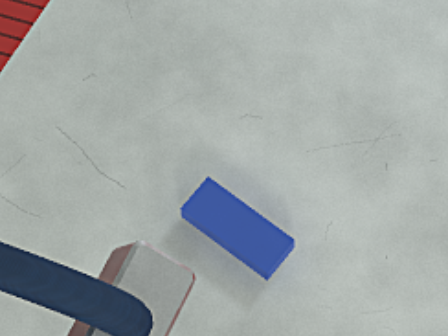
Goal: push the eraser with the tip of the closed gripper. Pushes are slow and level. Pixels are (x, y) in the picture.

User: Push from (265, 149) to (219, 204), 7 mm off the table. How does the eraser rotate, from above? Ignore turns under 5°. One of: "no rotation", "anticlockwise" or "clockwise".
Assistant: anticlockwise
